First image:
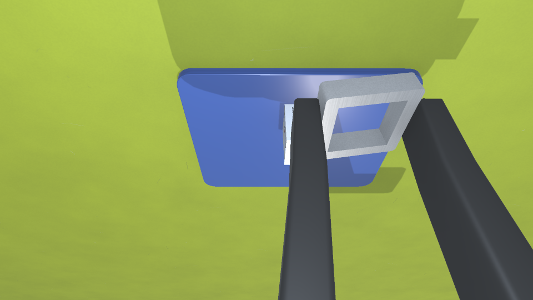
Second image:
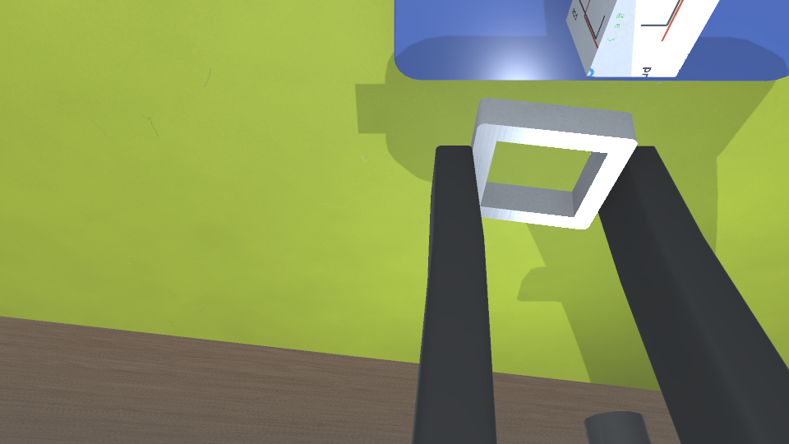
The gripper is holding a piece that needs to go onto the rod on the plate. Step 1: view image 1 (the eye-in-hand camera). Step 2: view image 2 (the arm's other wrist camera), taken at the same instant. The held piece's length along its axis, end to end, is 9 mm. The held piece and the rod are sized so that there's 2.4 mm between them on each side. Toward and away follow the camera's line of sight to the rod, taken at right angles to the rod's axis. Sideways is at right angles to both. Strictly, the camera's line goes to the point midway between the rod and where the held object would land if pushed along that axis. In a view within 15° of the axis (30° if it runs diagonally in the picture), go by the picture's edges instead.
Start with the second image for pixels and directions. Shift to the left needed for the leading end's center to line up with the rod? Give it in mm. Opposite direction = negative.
-29.8
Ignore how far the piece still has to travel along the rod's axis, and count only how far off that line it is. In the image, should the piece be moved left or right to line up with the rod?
Right
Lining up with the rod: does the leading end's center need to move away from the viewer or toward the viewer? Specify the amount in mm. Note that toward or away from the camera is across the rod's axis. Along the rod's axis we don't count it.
Toward, 18.6 mm
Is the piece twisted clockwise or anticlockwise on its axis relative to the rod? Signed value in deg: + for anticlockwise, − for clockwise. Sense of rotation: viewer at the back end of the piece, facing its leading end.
0
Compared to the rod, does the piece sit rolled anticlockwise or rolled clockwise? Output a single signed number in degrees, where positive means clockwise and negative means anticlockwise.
0
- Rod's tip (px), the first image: (306, 152)
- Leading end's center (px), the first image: (357, 111)
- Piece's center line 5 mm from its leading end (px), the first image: (361, 120)
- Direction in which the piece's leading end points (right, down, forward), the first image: [-0.16, -0.79, 0.60]
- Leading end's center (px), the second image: (537, 155)
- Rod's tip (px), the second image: (650, 36)
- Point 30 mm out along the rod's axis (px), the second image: (707, 142)
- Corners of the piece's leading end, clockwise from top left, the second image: (480, 96), (634, 111), (584, 204), (462, 190)
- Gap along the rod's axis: 2.9 mm
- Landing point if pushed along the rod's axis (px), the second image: (535, 147)
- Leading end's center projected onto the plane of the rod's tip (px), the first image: (355, 105)
